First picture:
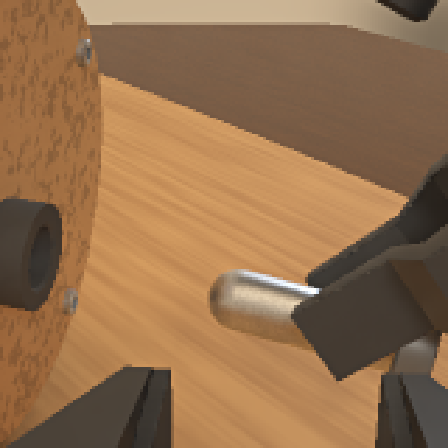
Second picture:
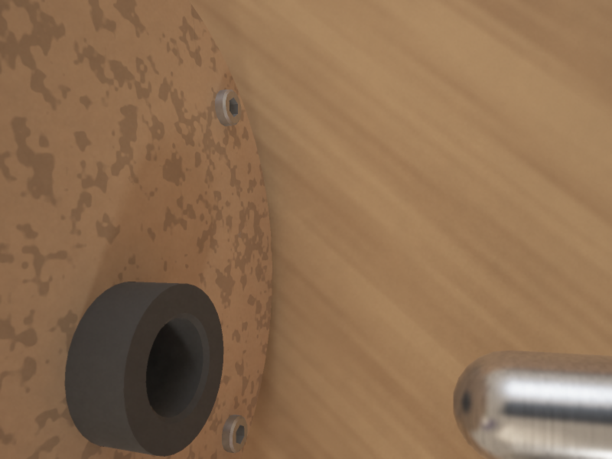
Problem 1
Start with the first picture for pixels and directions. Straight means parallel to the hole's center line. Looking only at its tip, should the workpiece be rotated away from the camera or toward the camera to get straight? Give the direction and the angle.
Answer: Away from the camera, 2°
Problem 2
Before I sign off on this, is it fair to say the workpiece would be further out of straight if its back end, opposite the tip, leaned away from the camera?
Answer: Yes
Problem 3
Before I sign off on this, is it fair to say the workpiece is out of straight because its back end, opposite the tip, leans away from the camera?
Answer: Yes
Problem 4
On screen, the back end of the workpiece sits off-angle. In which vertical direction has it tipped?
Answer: Down
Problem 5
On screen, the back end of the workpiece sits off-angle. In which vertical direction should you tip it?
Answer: Up
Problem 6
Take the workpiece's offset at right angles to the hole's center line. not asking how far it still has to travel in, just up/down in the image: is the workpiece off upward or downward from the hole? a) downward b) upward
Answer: a
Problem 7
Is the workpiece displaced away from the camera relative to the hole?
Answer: No
